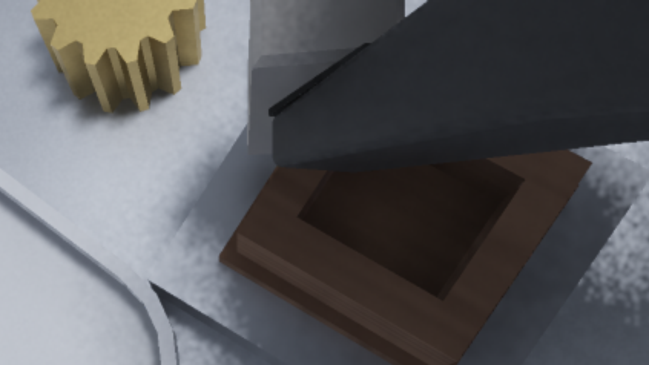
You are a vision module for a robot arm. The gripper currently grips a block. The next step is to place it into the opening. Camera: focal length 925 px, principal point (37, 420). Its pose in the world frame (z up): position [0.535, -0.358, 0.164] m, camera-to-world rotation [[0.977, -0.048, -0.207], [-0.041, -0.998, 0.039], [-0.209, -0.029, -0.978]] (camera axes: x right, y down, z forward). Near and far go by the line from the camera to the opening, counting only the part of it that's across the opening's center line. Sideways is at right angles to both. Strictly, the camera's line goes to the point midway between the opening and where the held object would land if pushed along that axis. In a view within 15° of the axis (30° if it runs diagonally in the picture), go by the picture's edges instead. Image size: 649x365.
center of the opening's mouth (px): (408, 198)
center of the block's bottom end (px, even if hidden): (303, 112)
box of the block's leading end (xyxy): [254, 73, 353, 150]
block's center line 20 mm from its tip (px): (315, 56)
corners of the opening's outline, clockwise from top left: (374, 98), (525, 179), (443, 301), (296, 217)
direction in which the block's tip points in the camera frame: [0.21, 0.00, 0.98]
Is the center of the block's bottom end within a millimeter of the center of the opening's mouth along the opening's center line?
yes
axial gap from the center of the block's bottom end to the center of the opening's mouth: 0 mm
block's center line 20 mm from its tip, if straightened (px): (315, 52)
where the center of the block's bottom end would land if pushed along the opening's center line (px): (303, 112)
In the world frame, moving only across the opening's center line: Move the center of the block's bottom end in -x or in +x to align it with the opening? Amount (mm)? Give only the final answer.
13 mm +x
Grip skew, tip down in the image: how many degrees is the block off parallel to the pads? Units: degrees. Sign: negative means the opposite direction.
0
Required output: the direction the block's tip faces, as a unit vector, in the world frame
[0.00, 0.03, -1.00]
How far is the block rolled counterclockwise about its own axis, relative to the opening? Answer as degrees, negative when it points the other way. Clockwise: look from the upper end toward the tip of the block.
33
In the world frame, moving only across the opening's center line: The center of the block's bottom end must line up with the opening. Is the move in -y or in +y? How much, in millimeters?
13 mm -y
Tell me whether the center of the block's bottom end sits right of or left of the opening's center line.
left
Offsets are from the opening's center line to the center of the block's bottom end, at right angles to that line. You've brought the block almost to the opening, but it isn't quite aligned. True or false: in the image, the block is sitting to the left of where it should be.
True
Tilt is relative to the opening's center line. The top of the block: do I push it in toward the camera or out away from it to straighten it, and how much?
Out away from the camera, 2 degrees
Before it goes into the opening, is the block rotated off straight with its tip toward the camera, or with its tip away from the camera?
It's rotated with its tip away from the camera.
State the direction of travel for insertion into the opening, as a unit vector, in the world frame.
[0.00, 0.00, -1.00]
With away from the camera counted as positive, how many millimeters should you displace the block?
-7 mm
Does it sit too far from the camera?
Yes.
